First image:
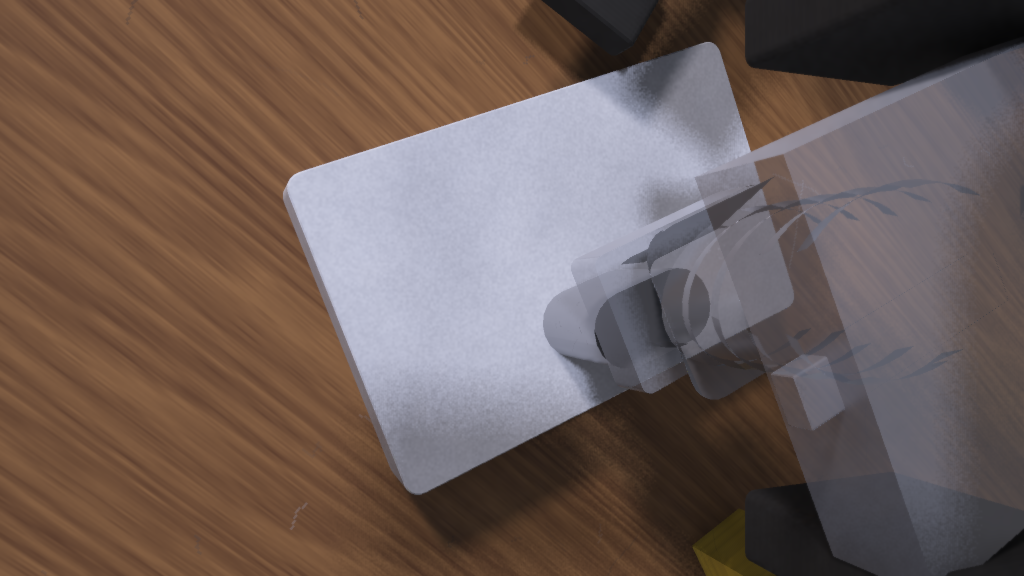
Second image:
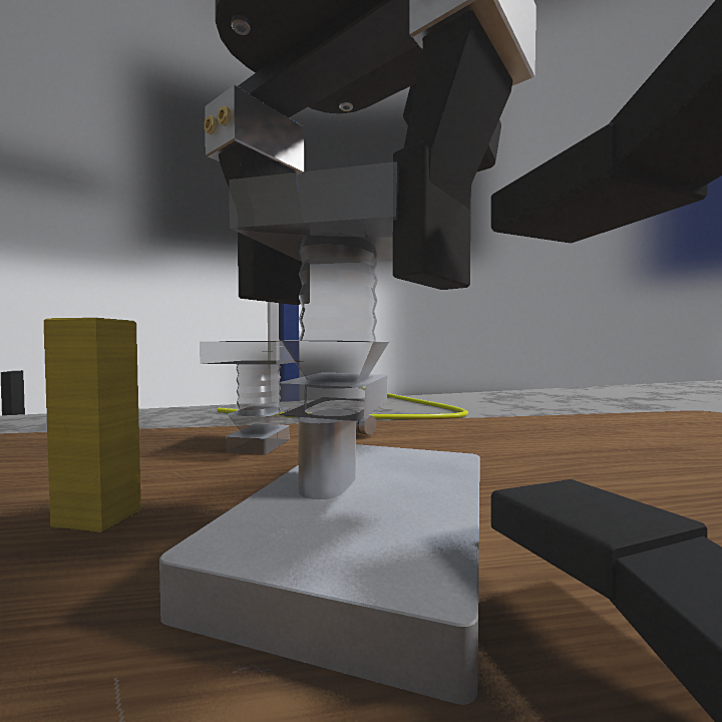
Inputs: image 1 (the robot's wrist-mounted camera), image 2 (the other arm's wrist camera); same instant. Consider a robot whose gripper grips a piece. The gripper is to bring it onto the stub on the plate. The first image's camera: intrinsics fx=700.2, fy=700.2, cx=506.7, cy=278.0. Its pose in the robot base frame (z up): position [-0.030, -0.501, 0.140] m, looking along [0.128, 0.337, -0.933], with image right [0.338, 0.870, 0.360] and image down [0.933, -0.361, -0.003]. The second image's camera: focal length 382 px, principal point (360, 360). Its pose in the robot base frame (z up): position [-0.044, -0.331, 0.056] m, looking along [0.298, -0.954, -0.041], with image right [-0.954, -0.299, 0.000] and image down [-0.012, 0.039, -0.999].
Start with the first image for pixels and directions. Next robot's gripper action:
Shift the piece 5.6 mm down in the image and 1.1 mm closer to the camera. Then guide it straight on.
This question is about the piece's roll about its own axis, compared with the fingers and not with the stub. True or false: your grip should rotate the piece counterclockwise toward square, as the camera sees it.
False
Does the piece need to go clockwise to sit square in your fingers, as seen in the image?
Yes
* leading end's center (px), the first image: (672, 286)
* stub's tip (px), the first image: (654, 317)
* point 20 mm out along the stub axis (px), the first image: (729, 324)
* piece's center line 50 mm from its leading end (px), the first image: (949, 278)
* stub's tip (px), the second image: (328, 415)
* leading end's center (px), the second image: (338, 407)
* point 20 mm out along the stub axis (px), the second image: (327, 350)
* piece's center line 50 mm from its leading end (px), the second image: (340, 235)
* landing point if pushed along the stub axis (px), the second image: (338, 418)
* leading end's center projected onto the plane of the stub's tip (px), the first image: (661, 286)
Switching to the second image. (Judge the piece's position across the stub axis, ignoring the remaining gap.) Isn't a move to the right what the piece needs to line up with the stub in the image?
No
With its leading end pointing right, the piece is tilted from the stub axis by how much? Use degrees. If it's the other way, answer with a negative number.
-0.8
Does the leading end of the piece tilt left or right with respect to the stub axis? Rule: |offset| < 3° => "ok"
ok
